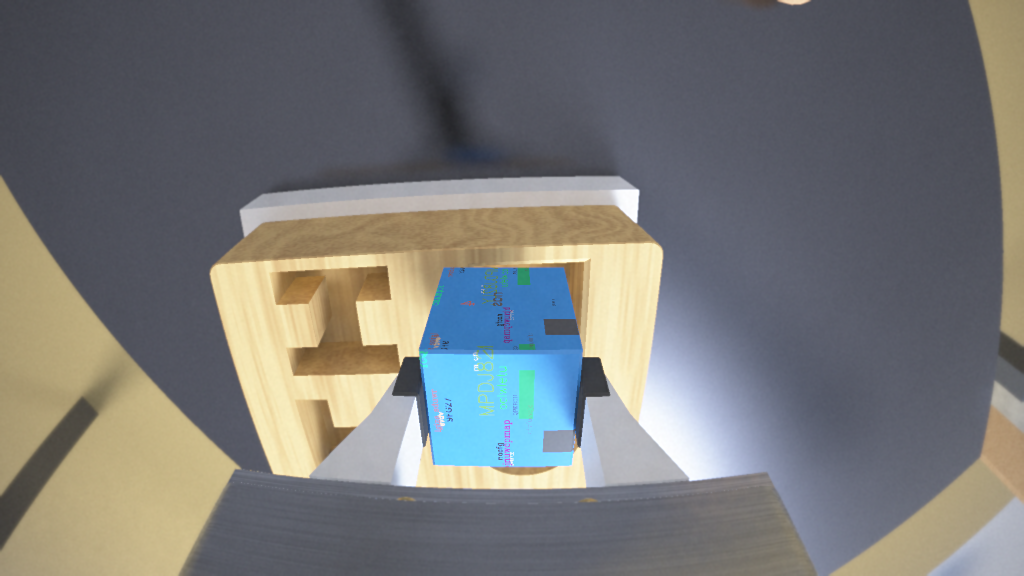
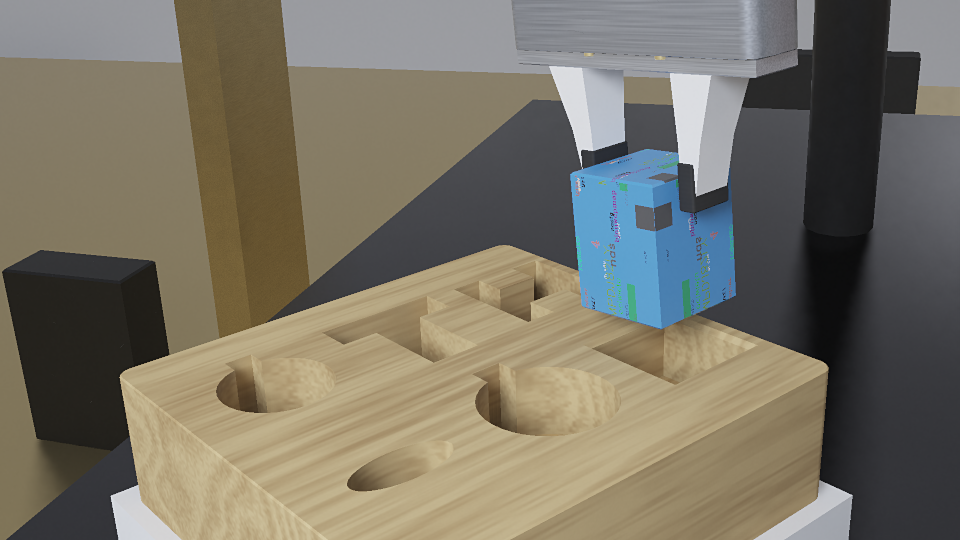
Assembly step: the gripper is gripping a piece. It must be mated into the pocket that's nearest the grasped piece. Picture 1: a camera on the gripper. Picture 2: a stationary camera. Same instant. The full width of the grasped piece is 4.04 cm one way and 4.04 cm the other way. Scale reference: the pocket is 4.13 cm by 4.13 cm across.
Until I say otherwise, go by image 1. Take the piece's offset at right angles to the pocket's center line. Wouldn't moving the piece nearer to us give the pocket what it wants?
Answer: No
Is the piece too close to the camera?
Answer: Yes.
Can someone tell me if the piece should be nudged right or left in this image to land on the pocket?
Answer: It should be nudged right.
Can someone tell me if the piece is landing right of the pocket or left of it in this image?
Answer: It's landing left of it.
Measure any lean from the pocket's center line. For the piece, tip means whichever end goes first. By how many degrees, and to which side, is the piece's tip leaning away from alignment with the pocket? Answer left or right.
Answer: 5 degrees, right
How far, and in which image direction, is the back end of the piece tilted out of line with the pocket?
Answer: 5° to the left
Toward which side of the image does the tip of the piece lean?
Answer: Right
